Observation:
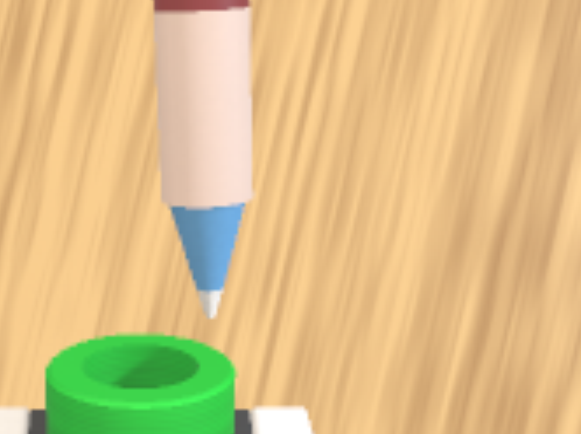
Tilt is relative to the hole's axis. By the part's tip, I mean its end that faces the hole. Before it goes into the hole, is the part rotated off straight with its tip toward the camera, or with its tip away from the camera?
It's rotated with its tip toward the camera.
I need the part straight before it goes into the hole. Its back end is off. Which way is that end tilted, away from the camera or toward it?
Away from the camera.
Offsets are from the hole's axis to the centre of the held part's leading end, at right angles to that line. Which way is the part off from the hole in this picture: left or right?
right
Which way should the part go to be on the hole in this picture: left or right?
left
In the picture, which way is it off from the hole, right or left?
right
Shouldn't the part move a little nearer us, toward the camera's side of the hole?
Yes
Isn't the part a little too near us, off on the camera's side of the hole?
No
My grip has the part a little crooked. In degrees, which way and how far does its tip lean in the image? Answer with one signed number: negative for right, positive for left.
-3°
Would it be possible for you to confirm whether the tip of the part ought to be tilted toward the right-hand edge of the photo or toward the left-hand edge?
It ought to be tilted toward the left-hand edge.
